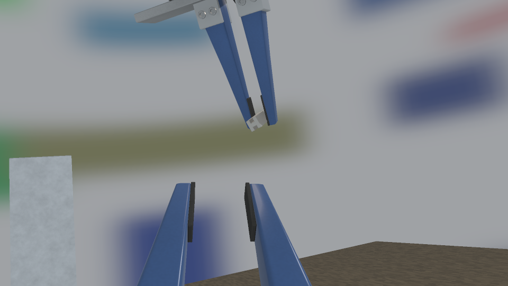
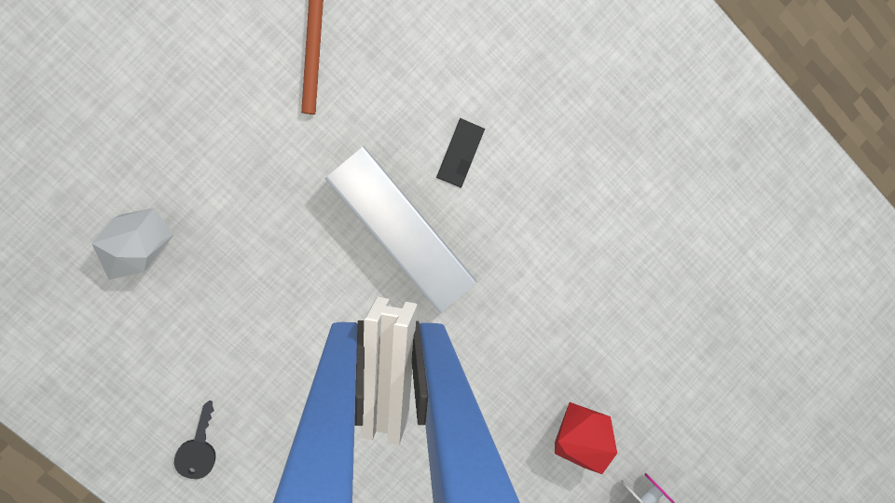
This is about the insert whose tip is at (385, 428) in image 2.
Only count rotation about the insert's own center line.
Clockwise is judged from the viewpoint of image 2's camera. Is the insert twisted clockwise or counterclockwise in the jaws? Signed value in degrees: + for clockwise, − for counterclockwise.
16.4
